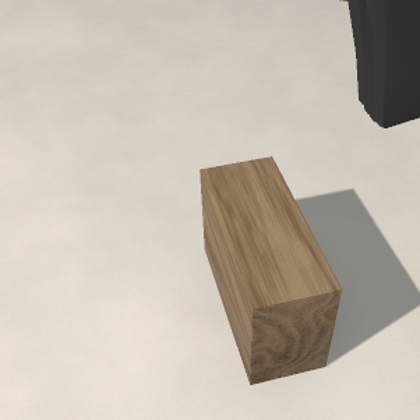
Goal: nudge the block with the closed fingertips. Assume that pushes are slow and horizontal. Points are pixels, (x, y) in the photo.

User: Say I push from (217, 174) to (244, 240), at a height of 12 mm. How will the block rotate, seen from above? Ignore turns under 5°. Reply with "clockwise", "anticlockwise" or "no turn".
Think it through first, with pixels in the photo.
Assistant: In the photo, it goes mostly down.
The center of mass is at (261, 266). Projected to the push's height, it's at (260, 282).
The push's line passes through the center of mass.
Pushing down, through the center of mass, slides it with almost no turn.
Answer: no turn
